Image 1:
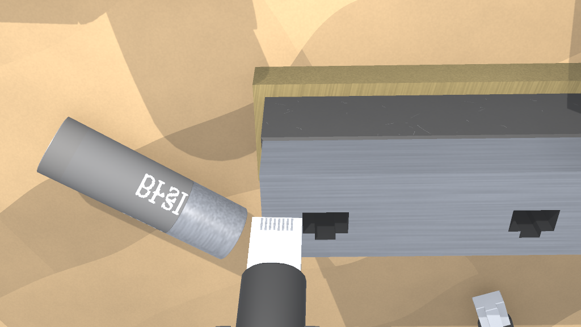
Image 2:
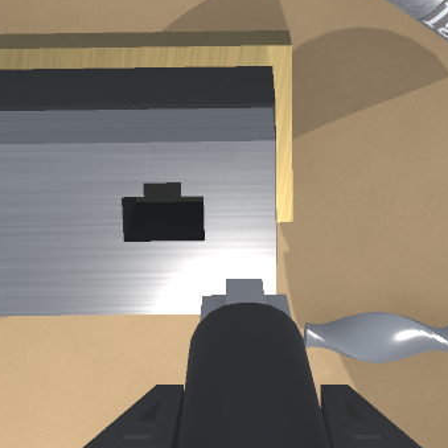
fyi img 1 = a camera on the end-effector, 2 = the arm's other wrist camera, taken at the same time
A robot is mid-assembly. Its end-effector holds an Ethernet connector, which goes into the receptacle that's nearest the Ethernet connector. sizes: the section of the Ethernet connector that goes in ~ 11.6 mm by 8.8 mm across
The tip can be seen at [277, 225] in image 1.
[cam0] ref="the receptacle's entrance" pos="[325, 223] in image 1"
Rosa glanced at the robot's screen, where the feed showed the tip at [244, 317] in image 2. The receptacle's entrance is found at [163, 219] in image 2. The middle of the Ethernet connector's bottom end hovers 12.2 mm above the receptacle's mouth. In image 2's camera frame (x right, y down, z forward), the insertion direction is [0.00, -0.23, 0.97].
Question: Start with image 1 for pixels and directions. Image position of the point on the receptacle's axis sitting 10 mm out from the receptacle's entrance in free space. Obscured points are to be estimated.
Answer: [327, 248]
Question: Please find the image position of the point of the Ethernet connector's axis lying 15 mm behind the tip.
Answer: [274, 279]
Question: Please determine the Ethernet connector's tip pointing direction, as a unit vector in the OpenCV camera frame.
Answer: [0.03, -0.71, 0.70]
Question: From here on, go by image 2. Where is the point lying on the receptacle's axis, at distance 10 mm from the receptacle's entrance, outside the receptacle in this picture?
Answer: [156, 249]
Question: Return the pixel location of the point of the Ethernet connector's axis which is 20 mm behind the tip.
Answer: [247, 373]
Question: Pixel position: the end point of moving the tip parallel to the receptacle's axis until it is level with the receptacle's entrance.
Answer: [244, 276]
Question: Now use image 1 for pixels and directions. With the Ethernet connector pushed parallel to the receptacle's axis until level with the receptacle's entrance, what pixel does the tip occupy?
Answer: [279, 194]
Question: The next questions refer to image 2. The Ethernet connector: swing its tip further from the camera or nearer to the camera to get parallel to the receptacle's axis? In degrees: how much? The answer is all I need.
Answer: 11.8° nearer
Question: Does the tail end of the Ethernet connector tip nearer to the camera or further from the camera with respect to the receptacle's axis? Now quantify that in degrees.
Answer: 11.8° nearer
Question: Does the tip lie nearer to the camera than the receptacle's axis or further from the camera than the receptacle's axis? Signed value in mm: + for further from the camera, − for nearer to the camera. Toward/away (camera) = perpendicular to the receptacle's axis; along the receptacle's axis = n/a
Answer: +7.8
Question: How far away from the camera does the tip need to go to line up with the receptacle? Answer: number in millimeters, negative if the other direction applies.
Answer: -7.8
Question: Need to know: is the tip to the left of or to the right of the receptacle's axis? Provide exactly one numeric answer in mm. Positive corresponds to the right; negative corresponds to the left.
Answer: +13.1
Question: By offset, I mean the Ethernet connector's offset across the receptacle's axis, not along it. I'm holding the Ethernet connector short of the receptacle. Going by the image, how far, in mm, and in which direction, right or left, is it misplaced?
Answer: 13.1 mm, right
